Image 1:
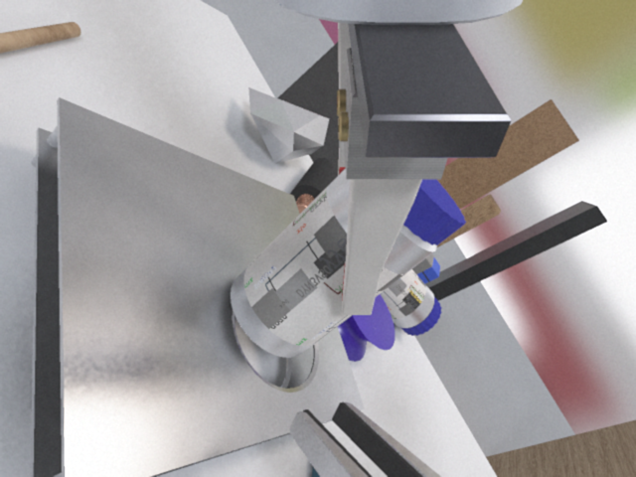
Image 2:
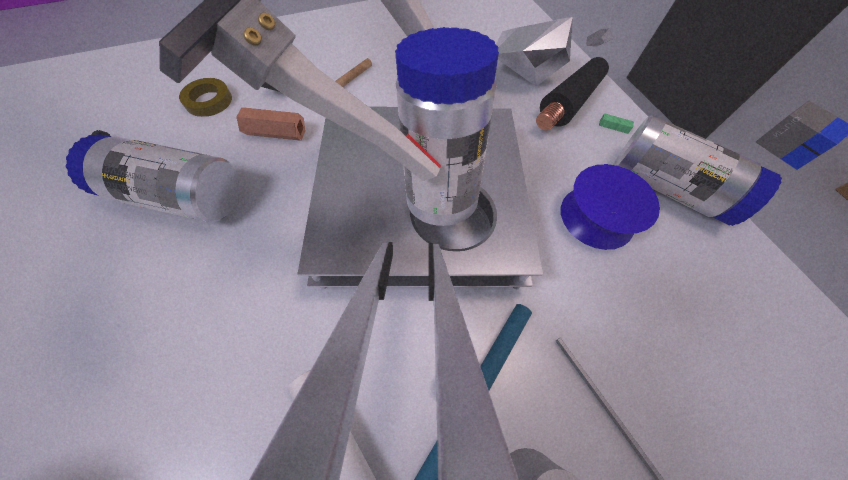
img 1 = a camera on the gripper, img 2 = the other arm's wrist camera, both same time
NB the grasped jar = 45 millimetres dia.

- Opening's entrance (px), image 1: (279, 331)
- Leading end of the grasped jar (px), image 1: (270, 314)
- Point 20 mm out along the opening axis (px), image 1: (311, 314)
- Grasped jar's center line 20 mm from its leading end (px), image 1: (298, 289)
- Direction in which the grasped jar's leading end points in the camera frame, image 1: [-0.66, 0.62, 0.42]
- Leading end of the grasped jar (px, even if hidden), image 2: (442, 200)
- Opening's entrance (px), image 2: (453, 212)
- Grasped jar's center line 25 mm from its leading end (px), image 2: (443, 170)
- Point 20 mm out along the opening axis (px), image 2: (457, 193)
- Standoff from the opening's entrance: 3 mm
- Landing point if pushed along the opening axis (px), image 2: (441, 203)
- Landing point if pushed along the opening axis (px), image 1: (265, 317)
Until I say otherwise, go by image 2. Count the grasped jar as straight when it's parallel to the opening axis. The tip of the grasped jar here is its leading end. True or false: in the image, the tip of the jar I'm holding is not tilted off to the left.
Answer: True
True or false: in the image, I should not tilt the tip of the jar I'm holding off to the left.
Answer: False
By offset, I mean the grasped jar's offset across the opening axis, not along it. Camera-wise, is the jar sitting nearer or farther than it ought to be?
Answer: farther
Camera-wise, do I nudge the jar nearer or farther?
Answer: nearer
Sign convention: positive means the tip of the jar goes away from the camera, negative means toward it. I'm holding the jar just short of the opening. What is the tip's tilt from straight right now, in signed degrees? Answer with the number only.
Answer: -8
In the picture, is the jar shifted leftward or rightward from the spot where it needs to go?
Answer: It's shifted leftward.
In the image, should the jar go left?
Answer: No
